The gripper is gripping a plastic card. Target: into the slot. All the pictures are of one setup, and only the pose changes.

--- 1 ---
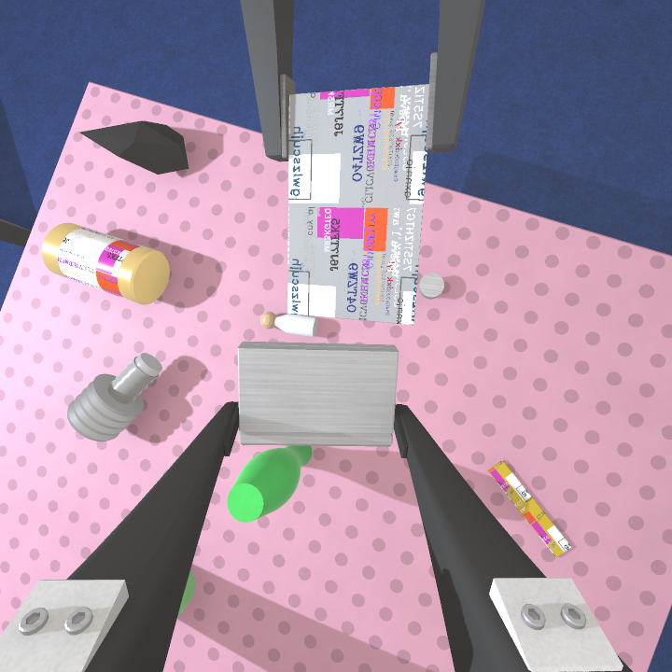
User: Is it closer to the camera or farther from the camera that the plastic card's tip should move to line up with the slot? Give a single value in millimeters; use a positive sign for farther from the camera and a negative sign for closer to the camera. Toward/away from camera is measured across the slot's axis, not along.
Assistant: -4.3
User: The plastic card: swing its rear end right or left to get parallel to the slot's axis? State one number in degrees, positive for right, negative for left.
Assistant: 0
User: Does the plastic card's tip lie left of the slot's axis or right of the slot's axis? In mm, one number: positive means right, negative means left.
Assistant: 11.5
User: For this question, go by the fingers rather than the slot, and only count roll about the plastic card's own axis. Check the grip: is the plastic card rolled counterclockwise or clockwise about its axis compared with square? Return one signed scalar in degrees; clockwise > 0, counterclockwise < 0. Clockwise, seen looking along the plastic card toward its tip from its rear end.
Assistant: -4
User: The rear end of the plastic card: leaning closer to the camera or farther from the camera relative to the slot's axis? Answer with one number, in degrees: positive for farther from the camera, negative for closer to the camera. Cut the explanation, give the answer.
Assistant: 0
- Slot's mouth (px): (319, 346)

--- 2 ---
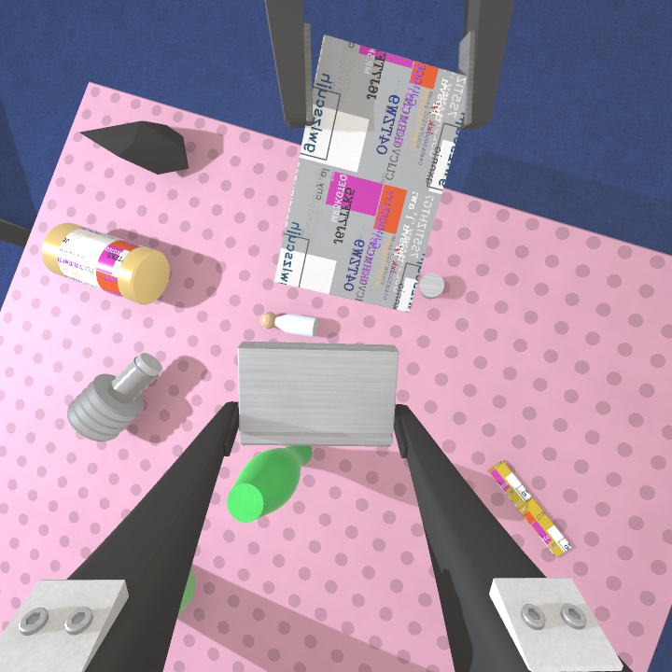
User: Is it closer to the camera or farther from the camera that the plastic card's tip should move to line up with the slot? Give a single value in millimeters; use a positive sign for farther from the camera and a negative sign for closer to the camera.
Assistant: 3.1
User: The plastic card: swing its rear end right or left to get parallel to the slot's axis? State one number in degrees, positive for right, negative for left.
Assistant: -11
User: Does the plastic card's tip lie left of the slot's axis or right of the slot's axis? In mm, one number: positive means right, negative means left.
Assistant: 8.7
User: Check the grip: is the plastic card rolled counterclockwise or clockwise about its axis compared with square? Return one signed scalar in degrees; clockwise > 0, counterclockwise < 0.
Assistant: 5
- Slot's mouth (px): (319, 346)

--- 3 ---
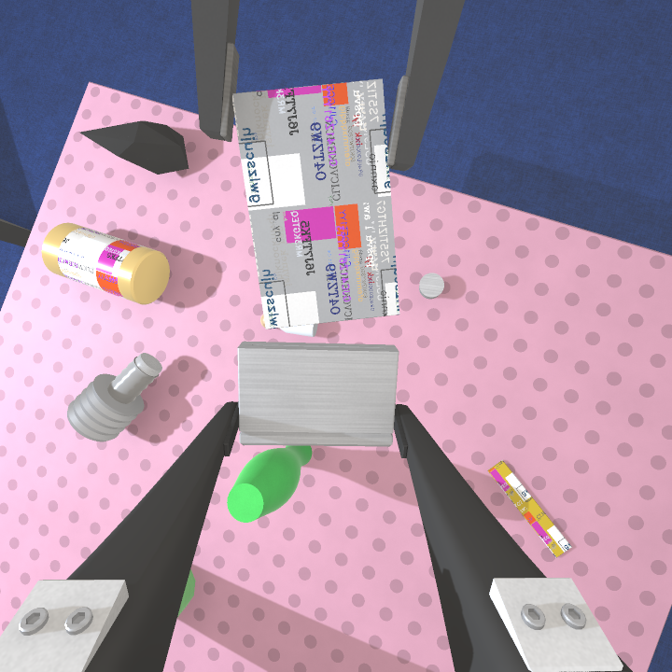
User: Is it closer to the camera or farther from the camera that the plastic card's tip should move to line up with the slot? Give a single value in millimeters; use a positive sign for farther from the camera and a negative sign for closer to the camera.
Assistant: 1.0
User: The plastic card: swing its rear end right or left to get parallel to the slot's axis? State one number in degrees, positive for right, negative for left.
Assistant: 8
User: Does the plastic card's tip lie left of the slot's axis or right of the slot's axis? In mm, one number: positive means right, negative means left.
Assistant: 5.3
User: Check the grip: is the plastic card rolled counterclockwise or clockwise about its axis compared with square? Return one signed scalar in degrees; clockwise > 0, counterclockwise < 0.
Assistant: 0
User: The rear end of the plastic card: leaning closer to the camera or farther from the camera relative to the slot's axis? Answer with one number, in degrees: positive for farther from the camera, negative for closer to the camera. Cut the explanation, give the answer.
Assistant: 0
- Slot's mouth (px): (319, 346)

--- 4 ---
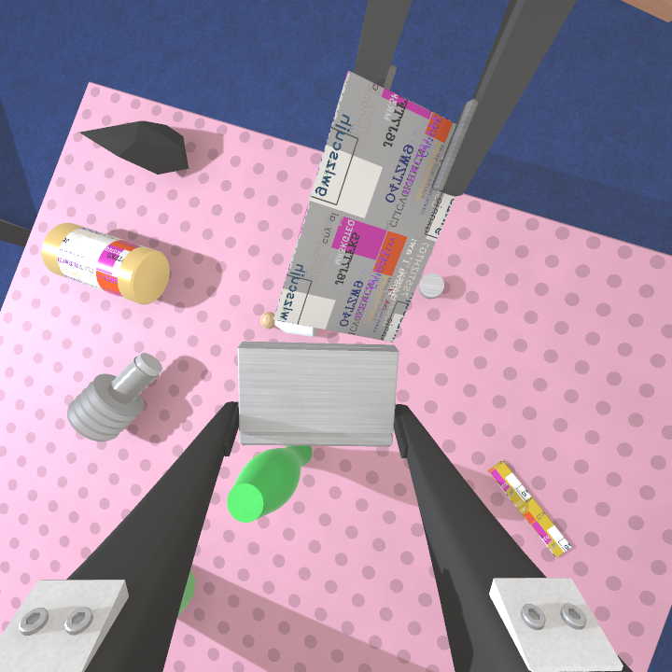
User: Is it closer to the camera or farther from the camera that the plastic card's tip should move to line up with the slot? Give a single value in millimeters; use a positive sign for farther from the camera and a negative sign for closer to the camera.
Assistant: -1.0
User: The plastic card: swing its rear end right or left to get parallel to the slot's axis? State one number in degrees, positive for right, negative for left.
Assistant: -17
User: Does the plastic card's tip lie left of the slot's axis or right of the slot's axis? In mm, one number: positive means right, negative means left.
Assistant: 7.2
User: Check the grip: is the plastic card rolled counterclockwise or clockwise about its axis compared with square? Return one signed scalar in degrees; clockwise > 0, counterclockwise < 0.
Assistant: -18
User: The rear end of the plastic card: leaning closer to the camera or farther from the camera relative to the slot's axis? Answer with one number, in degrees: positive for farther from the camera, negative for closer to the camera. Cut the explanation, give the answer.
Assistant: -9
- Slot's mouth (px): (319, 346)

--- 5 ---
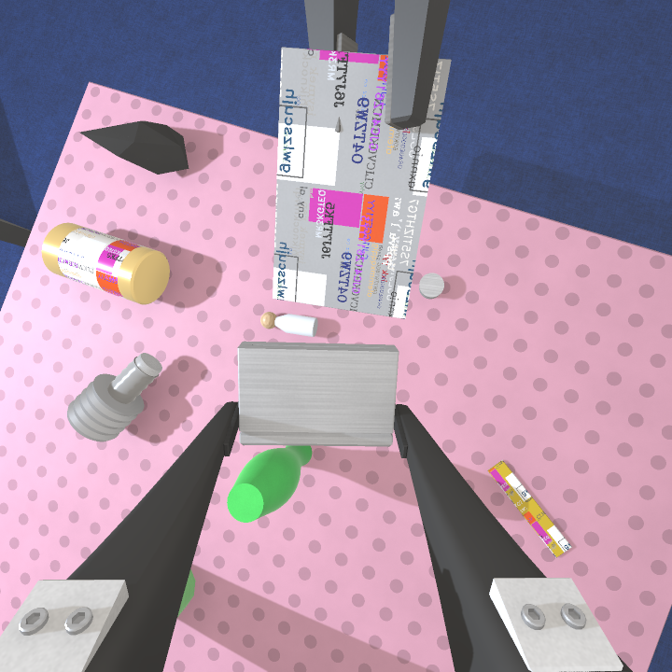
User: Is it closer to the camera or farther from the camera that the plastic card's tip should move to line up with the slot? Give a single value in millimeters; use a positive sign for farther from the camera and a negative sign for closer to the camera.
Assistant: 0.5
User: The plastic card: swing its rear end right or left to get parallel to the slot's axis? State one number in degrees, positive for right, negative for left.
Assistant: -4
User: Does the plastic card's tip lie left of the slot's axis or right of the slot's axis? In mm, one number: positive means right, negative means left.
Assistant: 7.0
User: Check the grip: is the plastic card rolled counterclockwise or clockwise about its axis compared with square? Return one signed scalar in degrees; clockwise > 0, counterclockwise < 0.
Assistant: -28
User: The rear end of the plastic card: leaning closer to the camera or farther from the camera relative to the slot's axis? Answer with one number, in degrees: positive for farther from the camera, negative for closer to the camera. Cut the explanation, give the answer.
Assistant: -11
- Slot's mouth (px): (319, 346)

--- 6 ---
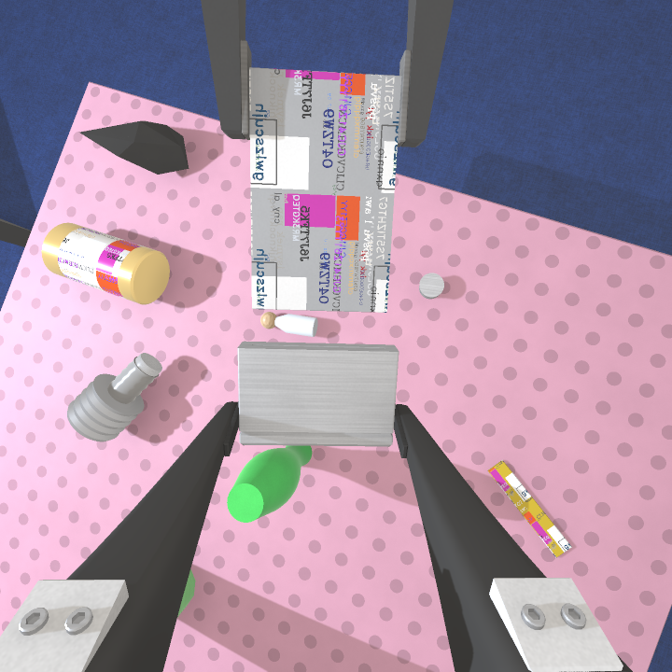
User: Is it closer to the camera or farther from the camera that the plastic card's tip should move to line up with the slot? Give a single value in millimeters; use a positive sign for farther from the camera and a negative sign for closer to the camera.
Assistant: 0.0
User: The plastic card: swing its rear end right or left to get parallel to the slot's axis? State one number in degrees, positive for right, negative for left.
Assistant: 0
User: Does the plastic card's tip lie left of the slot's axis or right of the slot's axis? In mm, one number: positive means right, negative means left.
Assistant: 0.0
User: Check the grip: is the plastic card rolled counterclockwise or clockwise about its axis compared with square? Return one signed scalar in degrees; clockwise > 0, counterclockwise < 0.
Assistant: 0
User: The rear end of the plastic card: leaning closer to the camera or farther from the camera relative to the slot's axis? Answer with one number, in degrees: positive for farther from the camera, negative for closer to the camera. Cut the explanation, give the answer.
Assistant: 0
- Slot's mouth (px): (319, 346)

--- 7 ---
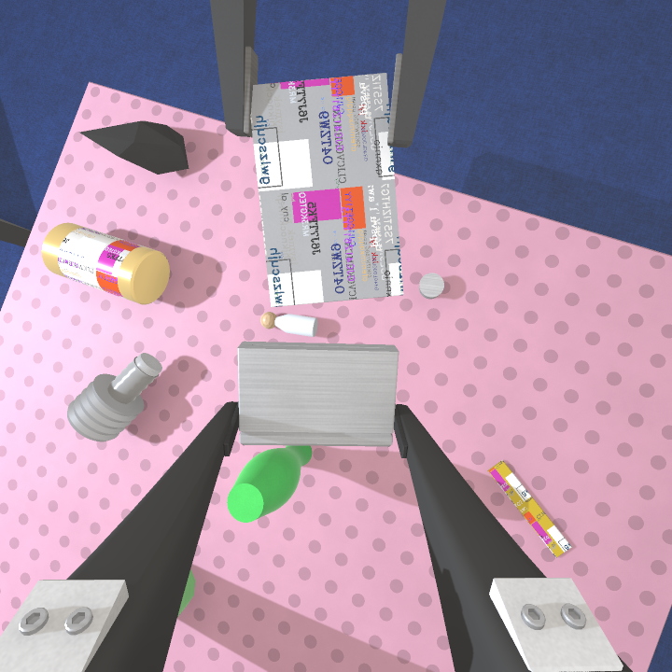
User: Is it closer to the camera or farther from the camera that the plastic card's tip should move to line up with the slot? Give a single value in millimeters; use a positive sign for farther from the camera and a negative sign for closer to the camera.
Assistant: -2.8
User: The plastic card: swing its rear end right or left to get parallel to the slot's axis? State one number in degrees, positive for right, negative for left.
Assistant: 7
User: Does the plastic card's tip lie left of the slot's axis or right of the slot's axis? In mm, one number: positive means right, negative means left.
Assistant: 6.9
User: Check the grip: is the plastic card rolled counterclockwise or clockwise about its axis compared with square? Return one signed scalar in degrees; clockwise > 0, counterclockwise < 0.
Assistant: -6
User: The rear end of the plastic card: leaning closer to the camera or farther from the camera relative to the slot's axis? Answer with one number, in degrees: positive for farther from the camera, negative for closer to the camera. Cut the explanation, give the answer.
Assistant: 7
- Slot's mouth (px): (319, 346)

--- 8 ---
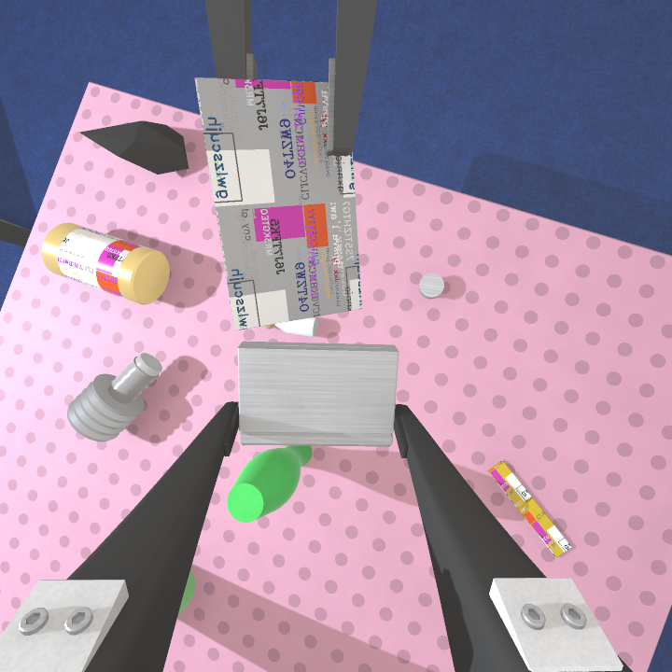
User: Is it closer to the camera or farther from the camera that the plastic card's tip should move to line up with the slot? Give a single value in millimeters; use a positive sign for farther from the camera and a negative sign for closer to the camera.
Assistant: -2.7
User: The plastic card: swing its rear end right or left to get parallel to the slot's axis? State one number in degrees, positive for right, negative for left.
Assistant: 7
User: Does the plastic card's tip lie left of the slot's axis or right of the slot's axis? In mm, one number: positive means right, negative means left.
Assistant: -7.3
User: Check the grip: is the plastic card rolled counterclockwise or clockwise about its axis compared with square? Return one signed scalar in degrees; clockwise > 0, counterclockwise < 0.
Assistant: -20
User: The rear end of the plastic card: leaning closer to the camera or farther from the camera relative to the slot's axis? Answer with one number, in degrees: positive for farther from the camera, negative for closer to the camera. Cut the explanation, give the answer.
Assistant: -4
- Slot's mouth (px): (319, 346)
